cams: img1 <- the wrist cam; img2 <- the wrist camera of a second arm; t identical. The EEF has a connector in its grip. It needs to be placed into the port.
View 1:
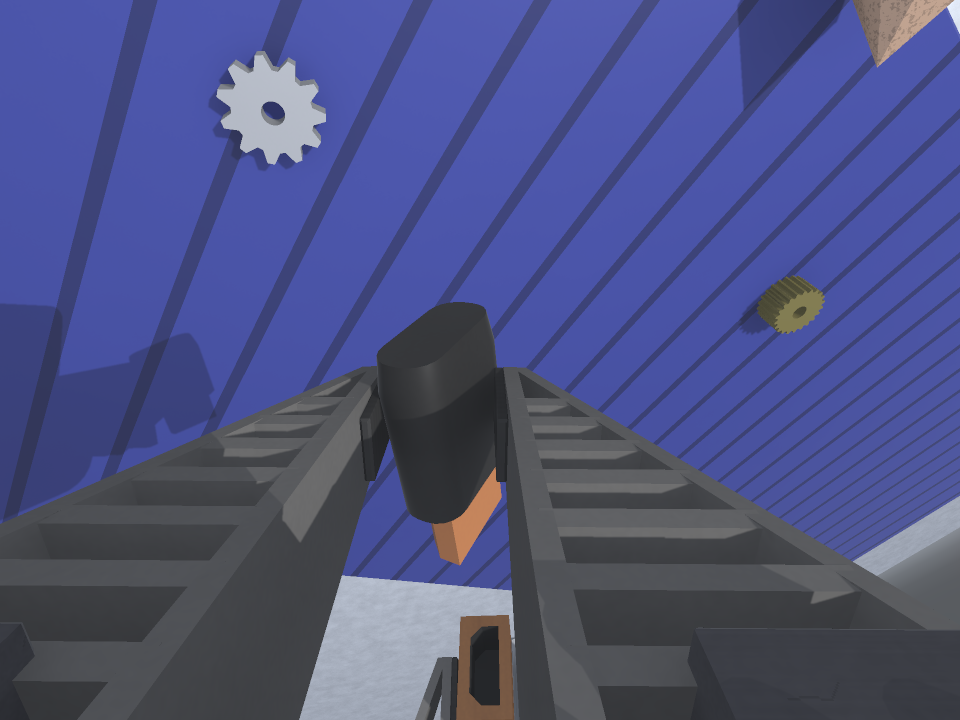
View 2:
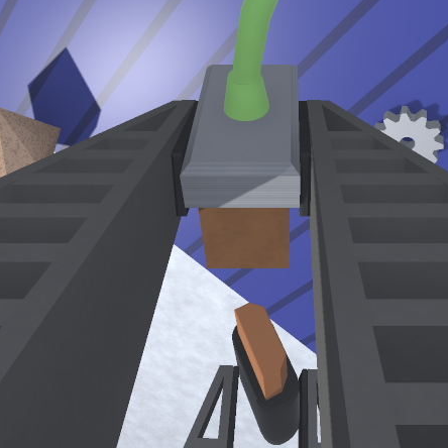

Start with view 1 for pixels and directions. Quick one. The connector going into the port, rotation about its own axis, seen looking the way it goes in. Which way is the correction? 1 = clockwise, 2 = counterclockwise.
2

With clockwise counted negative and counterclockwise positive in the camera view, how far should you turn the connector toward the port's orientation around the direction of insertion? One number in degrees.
+26°

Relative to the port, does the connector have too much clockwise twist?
Yes.

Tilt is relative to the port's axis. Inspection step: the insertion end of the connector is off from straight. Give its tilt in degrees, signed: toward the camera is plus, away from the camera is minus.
5°

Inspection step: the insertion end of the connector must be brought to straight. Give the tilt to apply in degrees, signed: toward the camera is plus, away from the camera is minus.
-5°

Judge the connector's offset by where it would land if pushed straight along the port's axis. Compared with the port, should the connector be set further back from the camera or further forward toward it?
Further forward

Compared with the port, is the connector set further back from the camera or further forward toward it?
Further back

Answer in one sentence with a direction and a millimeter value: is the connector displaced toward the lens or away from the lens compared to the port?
It is displaced 5.0 mm away from the lens.

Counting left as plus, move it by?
1.1 mm
